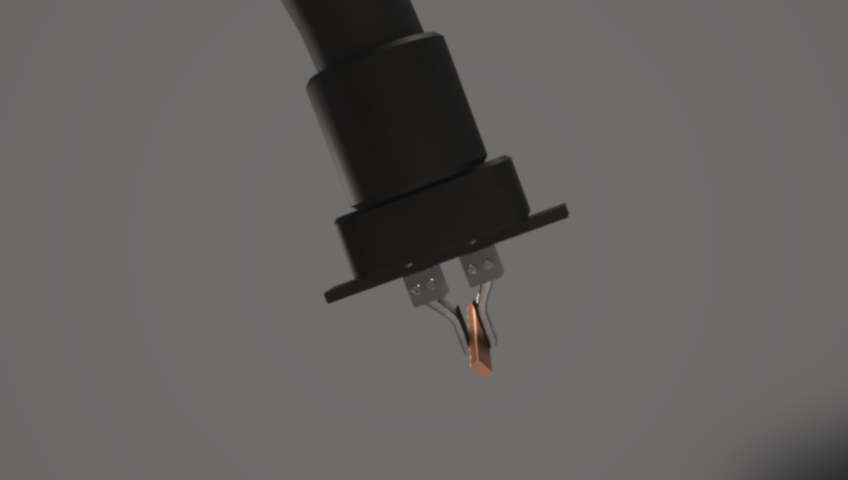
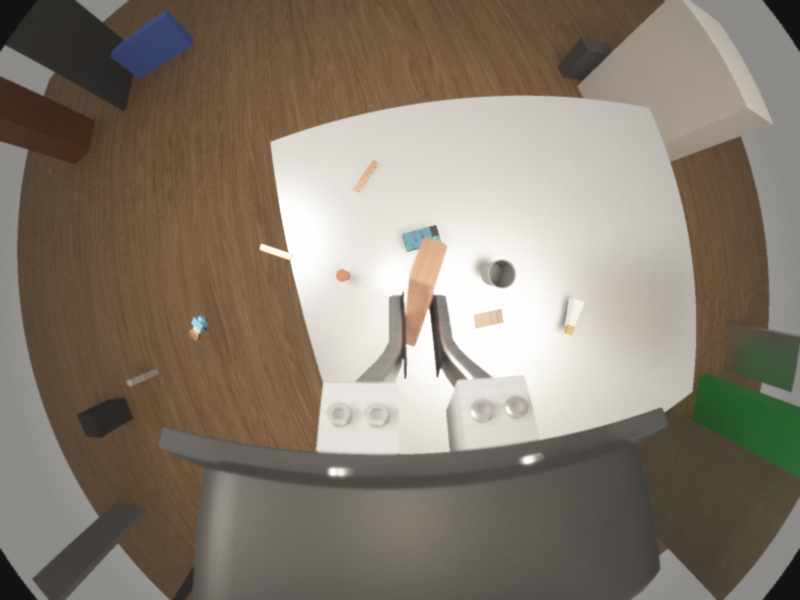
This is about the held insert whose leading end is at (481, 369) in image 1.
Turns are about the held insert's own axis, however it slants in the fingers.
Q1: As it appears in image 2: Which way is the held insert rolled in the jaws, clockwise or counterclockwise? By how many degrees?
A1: clockwise, 22 degrees

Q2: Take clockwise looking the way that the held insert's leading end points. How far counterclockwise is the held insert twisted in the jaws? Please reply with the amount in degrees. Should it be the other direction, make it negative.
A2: -22

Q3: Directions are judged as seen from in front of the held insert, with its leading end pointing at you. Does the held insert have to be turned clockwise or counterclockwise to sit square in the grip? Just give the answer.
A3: clockwise

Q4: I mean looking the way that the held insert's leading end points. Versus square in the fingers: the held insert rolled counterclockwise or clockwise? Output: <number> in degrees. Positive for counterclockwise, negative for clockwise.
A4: -22
